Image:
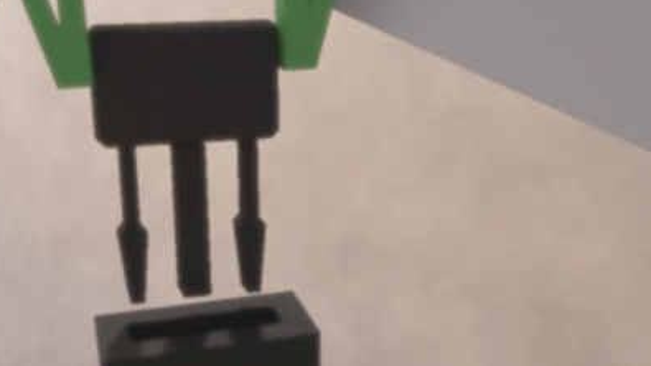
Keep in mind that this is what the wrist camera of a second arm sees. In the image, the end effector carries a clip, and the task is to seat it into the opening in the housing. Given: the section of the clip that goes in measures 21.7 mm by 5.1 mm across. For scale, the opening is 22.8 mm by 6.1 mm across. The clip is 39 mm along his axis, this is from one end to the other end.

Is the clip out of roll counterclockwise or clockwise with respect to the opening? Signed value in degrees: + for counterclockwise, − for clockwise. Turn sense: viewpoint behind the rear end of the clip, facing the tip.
0
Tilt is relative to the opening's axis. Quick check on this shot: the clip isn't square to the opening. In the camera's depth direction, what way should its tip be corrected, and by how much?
Away from the camera, 7°
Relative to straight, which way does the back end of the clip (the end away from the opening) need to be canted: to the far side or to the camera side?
Camera side
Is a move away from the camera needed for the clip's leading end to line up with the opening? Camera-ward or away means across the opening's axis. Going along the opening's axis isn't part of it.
no
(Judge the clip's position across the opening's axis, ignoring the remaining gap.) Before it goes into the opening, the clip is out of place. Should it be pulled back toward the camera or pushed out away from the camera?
Pulled back
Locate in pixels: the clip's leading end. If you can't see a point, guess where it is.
[194, 293]
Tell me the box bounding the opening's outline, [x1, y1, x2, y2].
[125, 305, 283, 343]
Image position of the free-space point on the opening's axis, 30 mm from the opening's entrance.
[193, 123]
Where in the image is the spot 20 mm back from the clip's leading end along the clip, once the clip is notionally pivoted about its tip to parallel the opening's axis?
[186, 163]
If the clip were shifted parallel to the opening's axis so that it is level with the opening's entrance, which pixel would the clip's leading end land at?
[195, 313]
